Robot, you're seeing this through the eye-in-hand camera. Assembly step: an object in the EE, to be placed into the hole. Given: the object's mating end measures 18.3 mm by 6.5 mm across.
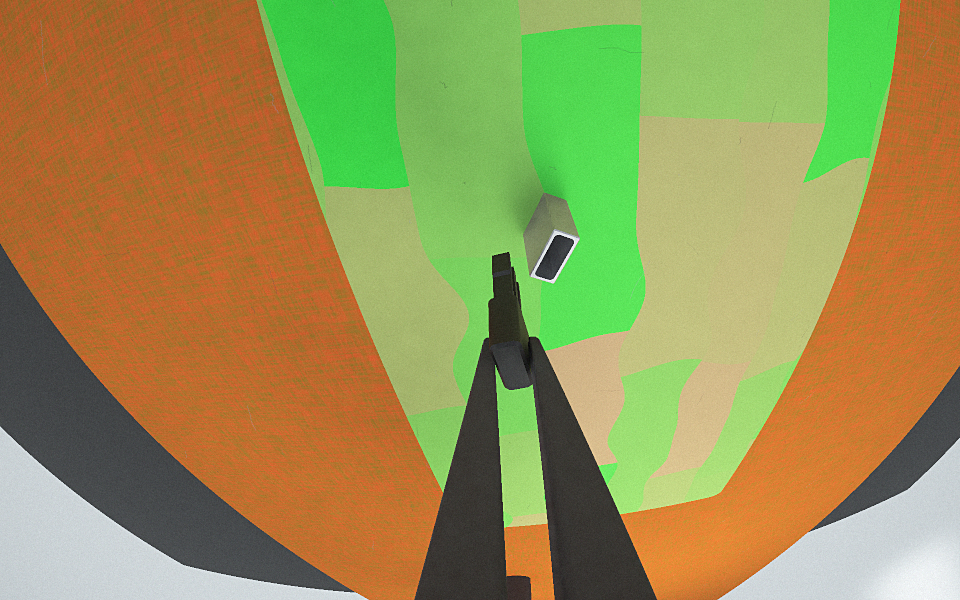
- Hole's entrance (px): (554, 258)
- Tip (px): (505, 270)
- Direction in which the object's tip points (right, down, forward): [0.00, -0.67, 0.74]
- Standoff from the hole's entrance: 1.2 mm
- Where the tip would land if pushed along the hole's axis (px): (505, 269)
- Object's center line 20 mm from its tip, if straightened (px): (509, 306)
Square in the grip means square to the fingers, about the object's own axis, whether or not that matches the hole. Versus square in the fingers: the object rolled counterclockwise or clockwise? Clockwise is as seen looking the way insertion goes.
Counterclockwise
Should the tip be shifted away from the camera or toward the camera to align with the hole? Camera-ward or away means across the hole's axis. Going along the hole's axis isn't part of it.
Toward
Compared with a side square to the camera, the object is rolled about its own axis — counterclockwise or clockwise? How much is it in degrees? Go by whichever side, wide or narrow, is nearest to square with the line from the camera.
11° counterclockwise
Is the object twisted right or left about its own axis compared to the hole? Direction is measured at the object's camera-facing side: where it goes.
Left
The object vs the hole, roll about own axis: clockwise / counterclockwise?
Counterclockwise
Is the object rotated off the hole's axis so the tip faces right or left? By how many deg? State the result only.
1° right
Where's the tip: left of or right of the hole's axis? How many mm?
18.5 mm left
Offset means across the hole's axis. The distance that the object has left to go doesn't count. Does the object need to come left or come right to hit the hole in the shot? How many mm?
Right, 18.5 mm
